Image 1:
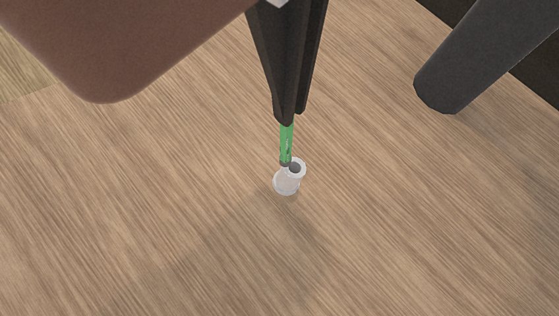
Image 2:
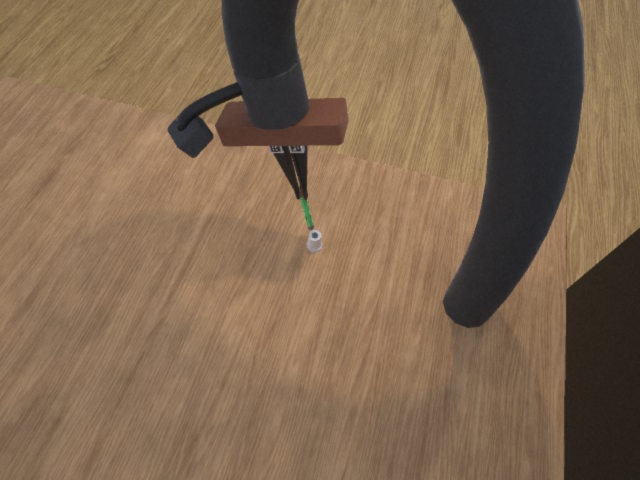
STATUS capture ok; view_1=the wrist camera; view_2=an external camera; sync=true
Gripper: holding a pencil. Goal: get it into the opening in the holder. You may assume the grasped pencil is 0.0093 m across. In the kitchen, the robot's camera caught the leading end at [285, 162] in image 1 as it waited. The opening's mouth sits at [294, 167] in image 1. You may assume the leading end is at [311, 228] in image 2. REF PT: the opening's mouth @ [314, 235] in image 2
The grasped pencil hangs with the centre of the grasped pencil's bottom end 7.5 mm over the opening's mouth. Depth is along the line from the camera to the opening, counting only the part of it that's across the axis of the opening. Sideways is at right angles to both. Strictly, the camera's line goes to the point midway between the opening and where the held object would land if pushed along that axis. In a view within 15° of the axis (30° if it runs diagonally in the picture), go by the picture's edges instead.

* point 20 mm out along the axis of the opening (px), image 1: [302, 154]
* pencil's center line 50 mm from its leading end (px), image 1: [286, 128]
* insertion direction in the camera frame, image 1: [-0.23, 0.48, 0.85]
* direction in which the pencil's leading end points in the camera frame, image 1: [0.00, 0.42, 0.91]
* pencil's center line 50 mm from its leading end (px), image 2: [305, 205]
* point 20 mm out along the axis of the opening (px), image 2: [314, 228]
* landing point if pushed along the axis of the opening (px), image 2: [311, 230]
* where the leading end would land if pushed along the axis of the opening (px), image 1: [282, 166]
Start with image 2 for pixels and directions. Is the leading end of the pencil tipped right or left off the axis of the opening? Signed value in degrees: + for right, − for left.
10.1
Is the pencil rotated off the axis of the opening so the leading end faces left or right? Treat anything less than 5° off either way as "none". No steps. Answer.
right
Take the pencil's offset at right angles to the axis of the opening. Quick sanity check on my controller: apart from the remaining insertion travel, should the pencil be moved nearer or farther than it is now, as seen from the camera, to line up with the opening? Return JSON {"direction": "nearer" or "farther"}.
{"direction": "nearer"}
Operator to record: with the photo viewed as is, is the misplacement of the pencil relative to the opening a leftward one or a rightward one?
Leftward
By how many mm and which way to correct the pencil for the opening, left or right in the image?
5.4 mm right
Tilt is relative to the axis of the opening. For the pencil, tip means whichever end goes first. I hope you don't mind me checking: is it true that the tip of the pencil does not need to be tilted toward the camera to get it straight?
Yes
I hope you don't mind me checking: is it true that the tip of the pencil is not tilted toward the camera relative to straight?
No
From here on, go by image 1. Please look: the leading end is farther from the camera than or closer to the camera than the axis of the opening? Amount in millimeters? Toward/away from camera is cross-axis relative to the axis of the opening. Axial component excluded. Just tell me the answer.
closer, 5.0 mm
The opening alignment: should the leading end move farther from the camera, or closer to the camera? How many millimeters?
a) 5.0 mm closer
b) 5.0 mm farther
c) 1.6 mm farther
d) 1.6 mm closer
b
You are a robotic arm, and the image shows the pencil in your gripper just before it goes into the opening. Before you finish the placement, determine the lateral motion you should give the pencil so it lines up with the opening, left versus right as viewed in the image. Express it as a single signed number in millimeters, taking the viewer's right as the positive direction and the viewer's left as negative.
+8.4 mm
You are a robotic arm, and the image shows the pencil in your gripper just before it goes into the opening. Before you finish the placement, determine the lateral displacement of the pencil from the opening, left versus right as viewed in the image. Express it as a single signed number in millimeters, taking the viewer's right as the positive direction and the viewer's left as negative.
-8.4 mm
